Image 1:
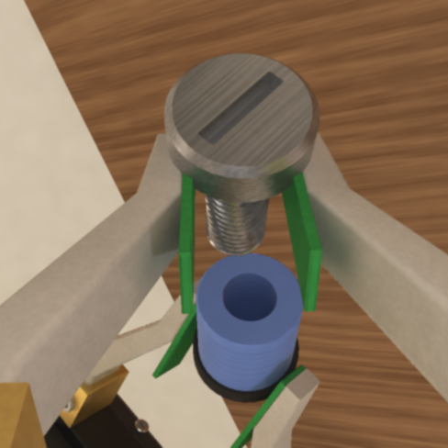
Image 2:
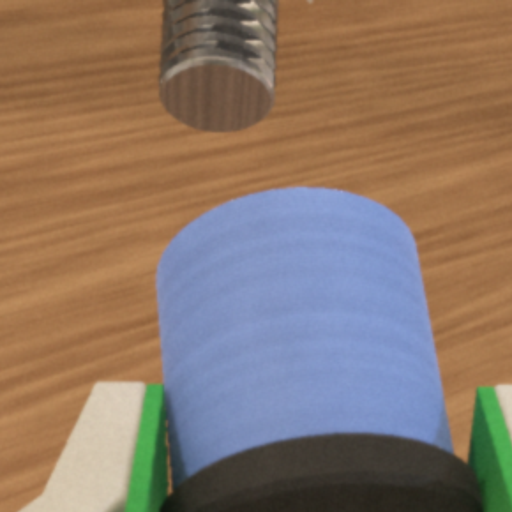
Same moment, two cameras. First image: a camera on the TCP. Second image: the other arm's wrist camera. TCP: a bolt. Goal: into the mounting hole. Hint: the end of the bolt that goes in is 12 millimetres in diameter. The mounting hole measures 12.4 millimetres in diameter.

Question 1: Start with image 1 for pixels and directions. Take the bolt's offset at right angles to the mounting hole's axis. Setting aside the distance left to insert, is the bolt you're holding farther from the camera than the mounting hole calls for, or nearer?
Farther
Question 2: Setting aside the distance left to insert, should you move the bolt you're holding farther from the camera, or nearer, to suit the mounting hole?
Nearer
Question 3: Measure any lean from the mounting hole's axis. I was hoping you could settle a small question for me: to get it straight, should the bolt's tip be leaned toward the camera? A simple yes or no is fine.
Yes
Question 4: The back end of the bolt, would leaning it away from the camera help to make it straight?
Yes
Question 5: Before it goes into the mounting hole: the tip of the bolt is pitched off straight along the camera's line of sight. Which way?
Away from the lens
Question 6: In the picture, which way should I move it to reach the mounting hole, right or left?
right
